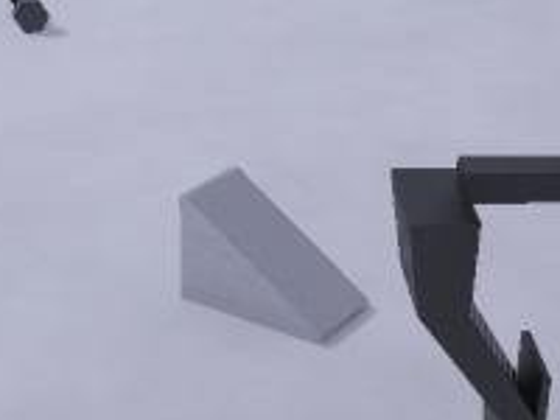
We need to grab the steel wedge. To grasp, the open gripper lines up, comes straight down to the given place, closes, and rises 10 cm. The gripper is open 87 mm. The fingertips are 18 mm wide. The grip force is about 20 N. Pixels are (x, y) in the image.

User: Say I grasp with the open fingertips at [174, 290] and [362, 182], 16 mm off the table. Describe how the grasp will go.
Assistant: It's held firmly, and lifts cleanly.
